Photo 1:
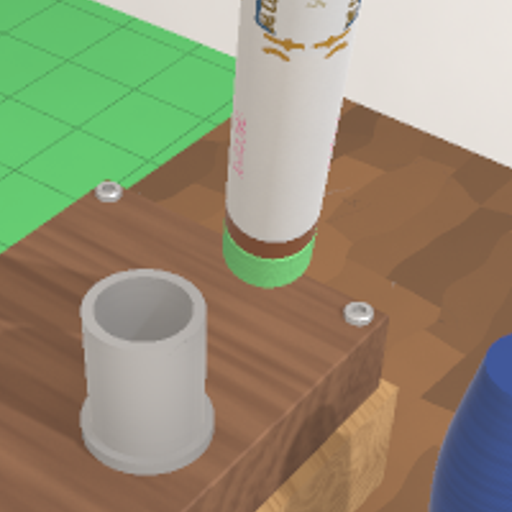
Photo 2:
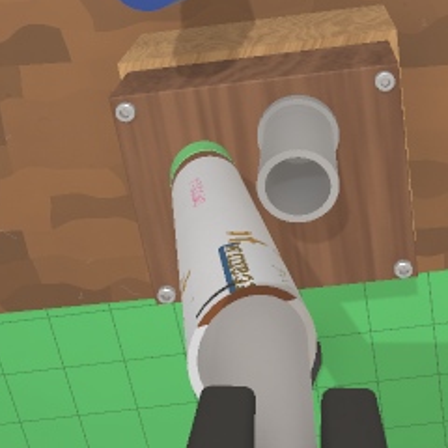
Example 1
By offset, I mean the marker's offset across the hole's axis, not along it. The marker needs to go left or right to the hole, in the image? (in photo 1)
Left
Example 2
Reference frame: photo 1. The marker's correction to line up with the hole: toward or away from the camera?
Toward
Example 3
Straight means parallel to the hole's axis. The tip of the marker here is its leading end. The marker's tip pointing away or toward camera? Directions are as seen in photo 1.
away
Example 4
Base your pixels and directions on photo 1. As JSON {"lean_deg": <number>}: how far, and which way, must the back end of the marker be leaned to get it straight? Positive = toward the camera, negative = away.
{"lean_deg": -21.5}
